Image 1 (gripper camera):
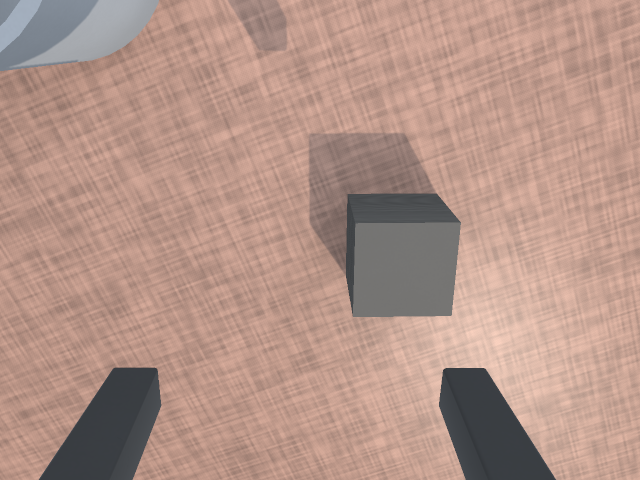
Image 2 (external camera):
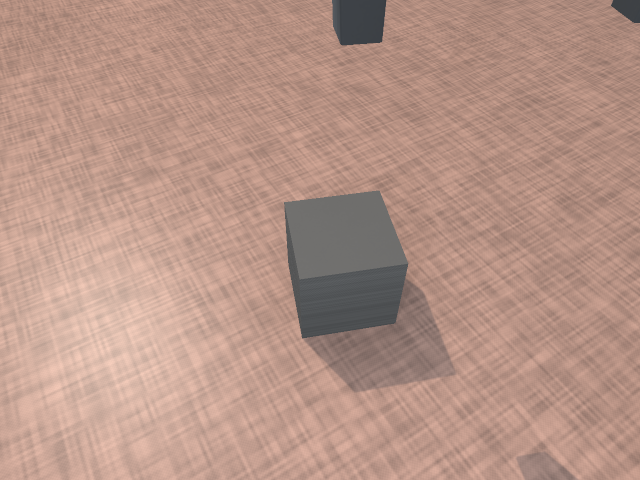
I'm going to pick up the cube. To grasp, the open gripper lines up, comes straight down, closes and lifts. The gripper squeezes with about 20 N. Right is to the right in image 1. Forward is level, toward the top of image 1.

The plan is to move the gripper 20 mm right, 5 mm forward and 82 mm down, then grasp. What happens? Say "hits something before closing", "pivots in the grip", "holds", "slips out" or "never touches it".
hits something before closing
